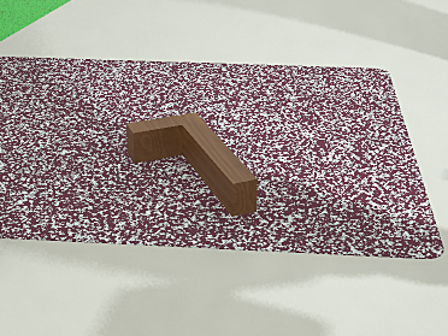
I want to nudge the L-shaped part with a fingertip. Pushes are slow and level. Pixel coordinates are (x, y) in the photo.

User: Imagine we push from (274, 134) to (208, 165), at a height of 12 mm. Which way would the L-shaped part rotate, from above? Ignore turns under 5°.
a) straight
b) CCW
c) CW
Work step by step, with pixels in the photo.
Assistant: In the photo, it goes mostly left.
The center of mass is at (197, 155).
The push's line passes below the center of mass.
Pushing left, below the center of mass, turns it clockwise.
Answer: c
